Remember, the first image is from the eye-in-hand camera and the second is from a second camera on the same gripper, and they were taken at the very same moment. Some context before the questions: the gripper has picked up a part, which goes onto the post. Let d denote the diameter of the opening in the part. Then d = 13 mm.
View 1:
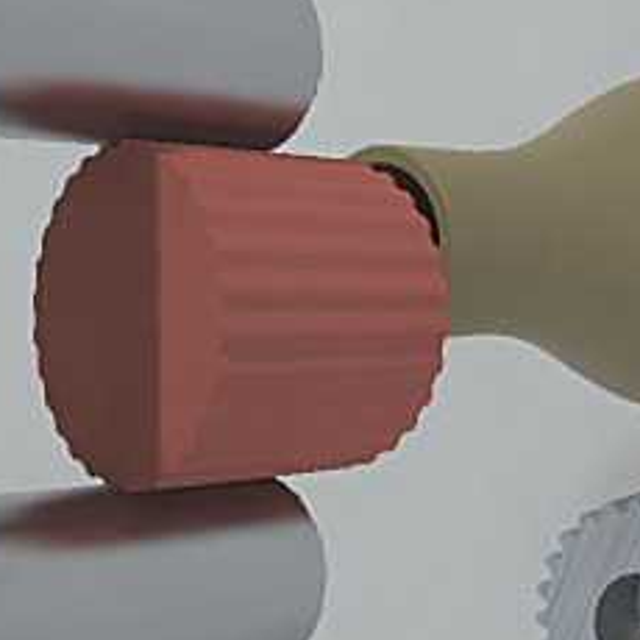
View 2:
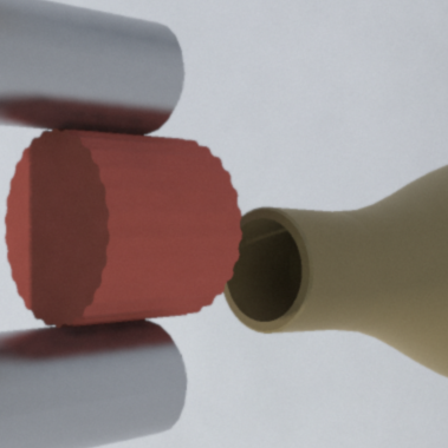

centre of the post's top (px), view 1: (377, 244)
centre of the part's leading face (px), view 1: (334, 313)
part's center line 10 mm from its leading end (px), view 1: (186, 315)
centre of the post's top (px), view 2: (261, 269)
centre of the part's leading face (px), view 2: (176, 226)
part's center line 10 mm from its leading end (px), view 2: (90, 227)
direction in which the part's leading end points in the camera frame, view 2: [0.84, 0.00, 0.55]
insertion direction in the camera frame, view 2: [0.86, 0.04, 0.51]
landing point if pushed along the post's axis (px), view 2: (235, 229)
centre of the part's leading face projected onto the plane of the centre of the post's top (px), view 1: (424, 307)

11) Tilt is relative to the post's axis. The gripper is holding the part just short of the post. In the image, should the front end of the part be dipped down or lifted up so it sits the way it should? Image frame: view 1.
up

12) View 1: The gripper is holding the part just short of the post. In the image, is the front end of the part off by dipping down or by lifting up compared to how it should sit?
down

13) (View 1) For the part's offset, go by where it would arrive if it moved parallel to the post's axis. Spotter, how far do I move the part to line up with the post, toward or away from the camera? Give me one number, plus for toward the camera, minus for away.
-3.6 mm

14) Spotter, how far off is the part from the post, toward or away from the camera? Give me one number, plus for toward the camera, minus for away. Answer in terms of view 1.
+3.6 mm

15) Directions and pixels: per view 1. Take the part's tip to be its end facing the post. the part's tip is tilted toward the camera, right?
yes

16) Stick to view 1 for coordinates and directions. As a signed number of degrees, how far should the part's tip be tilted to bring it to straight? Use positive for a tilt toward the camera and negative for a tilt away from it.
-3°

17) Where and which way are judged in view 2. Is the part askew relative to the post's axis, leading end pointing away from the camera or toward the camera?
away

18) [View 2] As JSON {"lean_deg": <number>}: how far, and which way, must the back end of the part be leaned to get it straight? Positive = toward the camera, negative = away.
{"lean_deg": -3}
